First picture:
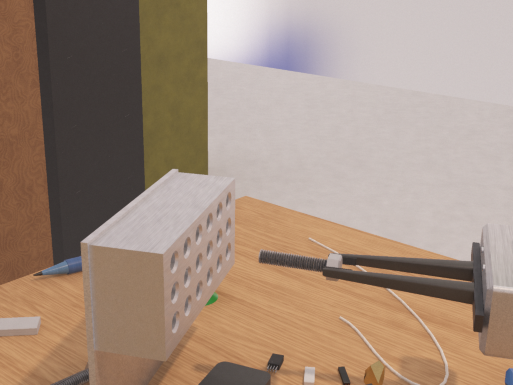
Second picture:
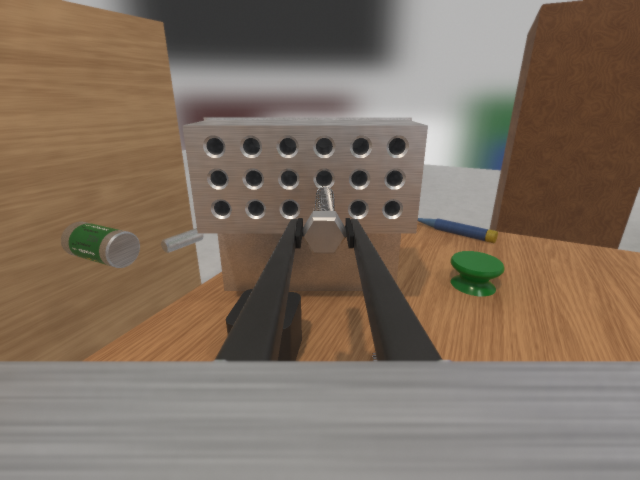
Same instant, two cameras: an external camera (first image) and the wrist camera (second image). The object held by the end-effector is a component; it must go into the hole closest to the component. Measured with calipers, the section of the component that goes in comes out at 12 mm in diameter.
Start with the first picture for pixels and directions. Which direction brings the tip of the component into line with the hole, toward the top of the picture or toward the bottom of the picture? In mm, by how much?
0.1 mm up
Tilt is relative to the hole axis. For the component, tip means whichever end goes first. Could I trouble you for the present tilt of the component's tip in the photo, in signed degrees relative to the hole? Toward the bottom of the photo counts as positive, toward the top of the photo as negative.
-1.7°
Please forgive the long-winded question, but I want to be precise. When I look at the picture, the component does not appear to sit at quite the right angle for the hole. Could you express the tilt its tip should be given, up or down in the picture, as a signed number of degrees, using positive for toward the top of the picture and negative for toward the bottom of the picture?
-1.7°
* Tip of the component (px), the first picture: (260, 256)
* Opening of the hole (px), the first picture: (209, 249)
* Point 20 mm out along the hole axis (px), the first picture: (232, 252)
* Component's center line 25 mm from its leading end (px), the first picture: (290, 260)
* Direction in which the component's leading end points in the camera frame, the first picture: [-0.96, -0.13, 0.24]
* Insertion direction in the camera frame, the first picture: [-0.97, -0.10, 0.23]
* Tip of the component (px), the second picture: (324, 194)
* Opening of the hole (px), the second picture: (324, 179)
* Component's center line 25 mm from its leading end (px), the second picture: (324, 207)
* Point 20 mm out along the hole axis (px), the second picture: (324, 185)
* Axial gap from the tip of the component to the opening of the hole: 43.2 mm
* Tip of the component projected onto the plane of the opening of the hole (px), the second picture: (324, 179)
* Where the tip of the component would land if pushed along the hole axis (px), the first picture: (209, 249)
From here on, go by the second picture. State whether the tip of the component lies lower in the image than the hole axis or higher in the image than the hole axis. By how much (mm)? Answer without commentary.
0.1 mm lower
